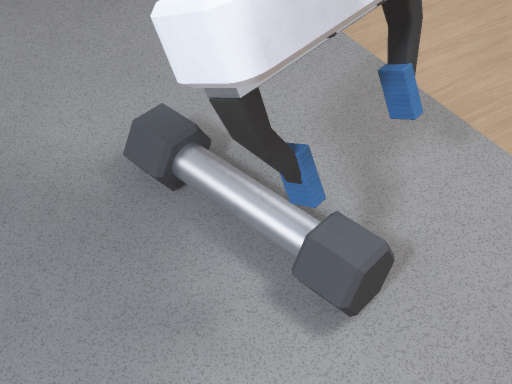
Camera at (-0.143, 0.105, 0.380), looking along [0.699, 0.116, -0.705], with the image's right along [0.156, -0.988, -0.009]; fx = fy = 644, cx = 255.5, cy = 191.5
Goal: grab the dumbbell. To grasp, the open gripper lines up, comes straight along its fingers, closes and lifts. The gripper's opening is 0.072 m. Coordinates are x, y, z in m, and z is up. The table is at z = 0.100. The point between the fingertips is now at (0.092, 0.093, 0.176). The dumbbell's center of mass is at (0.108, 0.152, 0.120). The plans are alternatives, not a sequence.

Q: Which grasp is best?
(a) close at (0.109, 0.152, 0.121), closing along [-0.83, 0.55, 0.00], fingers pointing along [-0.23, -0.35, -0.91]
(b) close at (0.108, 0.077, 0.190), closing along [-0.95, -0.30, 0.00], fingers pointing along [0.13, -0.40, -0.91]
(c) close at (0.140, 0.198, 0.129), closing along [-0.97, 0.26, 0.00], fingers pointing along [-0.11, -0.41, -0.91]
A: (a)
